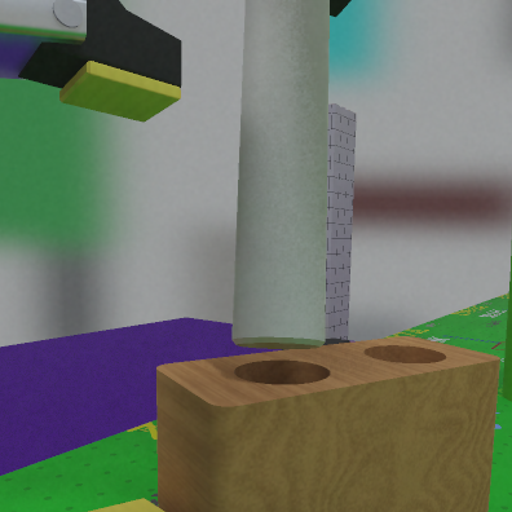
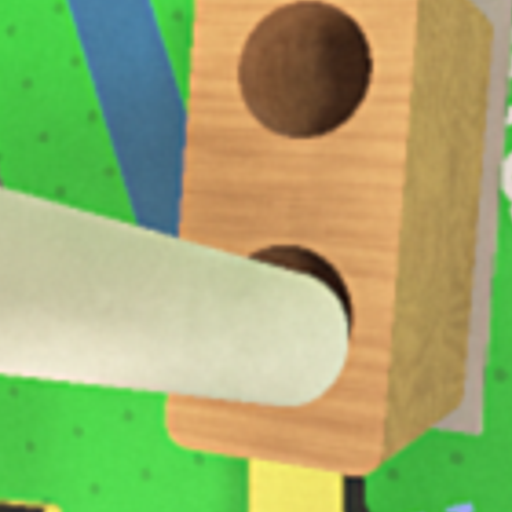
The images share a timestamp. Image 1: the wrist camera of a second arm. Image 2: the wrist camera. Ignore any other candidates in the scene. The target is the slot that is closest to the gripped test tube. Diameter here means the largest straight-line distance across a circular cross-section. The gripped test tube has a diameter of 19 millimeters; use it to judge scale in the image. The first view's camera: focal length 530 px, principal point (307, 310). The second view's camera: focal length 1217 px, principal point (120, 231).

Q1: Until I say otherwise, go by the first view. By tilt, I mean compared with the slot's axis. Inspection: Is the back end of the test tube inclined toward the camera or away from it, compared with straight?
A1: The back end is inclined 16.1° away from the camera.
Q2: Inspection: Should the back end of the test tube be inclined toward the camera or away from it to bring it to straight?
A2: The back end should be inclined 16.1° toward the camera.
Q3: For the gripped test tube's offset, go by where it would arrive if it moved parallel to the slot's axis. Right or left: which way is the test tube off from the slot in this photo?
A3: It's off to the left.
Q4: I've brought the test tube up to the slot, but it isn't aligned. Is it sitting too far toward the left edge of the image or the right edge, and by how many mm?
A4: The left edge, 0.9 mm
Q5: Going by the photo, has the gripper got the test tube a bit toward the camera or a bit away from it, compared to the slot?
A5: A bit toward the camera, 4.5 mm.
